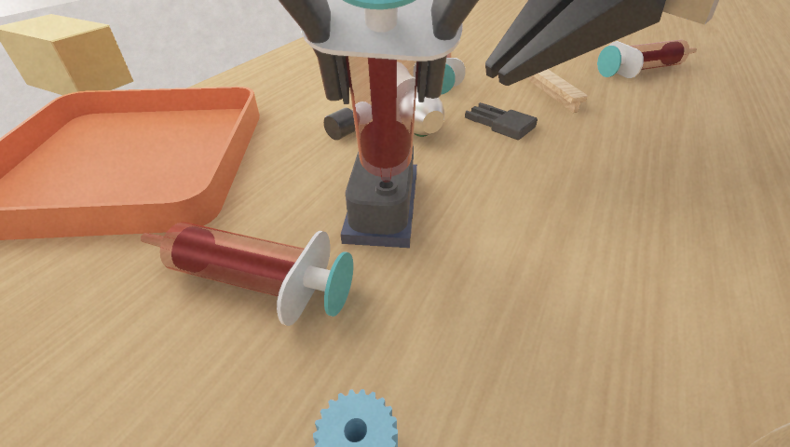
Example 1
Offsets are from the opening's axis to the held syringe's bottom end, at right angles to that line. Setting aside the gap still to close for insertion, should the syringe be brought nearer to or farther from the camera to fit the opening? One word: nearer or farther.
farther

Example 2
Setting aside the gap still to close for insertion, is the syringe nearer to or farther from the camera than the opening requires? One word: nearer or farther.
nearer

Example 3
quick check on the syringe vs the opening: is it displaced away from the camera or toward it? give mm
toward the camera, 2 mm

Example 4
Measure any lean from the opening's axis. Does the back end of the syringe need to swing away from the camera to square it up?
Yes

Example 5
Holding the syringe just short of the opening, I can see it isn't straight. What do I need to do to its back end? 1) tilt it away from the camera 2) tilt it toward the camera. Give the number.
1

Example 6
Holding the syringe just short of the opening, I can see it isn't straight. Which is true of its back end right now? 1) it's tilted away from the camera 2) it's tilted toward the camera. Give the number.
2
